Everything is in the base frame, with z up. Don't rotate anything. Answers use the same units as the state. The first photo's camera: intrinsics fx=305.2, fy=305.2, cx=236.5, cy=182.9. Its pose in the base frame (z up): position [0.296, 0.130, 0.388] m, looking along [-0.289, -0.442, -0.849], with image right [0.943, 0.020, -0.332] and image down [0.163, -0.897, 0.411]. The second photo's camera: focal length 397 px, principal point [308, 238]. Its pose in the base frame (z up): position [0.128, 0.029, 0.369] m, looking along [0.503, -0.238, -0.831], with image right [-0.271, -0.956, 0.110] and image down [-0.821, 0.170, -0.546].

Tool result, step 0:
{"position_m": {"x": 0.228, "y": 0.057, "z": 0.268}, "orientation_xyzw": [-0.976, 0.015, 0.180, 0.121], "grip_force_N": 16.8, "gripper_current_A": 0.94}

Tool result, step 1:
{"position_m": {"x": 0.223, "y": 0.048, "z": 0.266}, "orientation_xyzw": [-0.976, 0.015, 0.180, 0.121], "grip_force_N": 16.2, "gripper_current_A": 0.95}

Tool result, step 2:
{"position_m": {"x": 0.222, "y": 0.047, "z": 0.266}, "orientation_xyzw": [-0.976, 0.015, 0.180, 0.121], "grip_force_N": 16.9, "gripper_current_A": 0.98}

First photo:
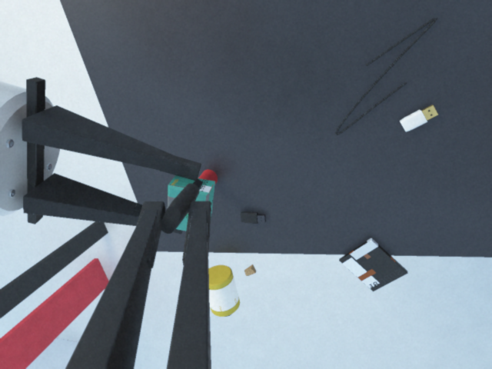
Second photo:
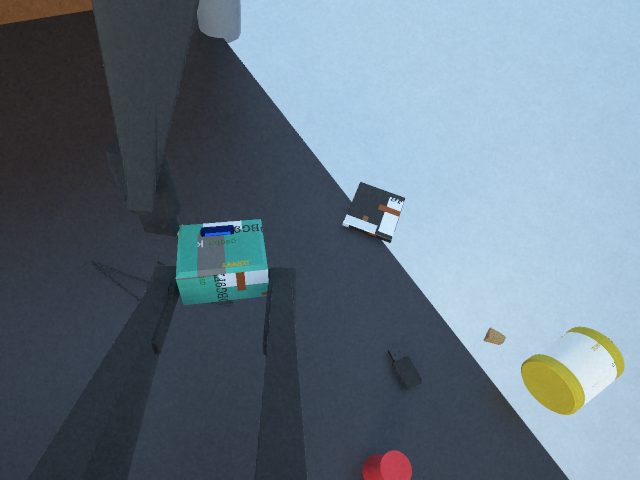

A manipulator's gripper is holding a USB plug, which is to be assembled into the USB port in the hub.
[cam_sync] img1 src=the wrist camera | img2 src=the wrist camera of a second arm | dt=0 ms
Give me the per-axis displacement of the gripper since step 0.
{"x": -0.006, "y": -0.010, "z": -0.002}
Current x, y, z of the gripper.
{"x": 0.222, "y": 0.047, "z": 0.266}
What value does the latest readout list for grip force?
16.9 N
